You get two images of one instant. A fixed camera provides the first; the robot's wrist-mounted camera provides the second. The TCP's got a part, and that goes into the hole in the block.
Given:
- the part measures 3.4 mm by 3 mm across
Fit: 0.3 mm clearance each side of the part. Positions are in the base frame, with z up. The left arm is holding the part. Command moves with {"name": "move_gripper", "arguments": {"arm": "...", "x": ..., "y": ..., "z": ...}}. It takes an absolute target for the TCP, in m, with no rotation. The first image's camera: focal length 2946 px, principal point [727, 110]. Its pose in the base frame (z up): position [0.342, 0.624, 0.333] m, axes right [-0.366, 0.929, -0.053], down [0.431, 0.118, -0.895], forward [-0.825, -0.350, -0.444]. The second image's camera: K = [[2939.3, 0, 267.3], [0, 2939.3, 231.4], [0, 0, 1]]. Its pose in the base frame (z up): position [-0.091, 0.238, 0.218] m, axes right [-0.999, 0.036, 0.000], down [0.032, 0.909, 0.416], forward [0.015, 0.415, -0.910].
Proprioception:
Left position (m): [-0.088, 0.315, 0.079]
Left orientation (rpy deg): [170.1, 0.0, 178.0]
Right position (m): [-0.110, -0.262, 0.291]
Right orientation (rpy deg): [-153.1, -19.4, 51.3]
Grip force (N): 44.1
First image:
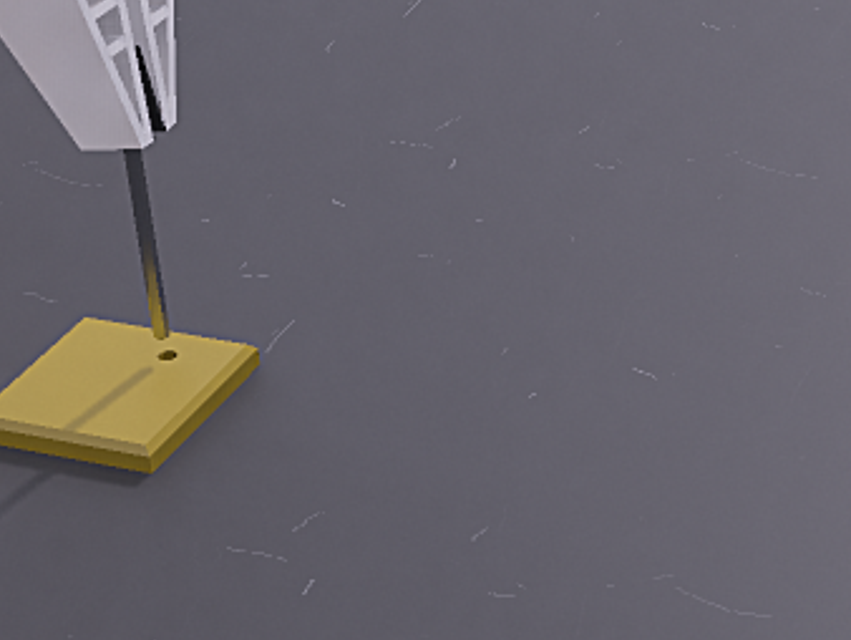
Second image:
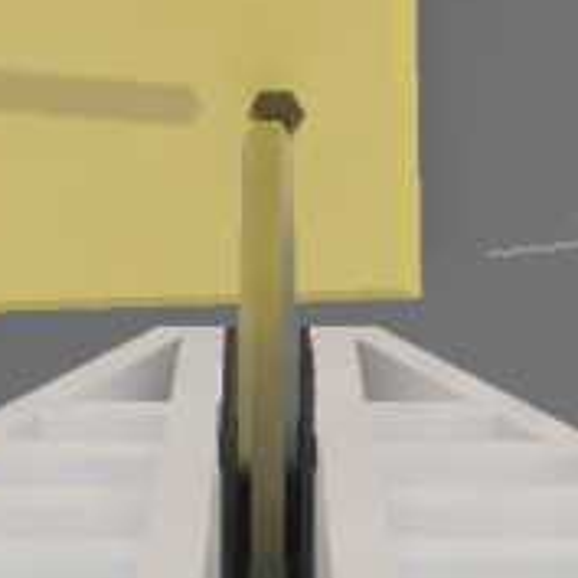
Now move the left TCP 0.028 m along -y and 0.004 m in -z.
{"name": "move_gripper", "arguments": {"arm": "left", "x": -0.088, "y": 0.287, "z": 0.075}}
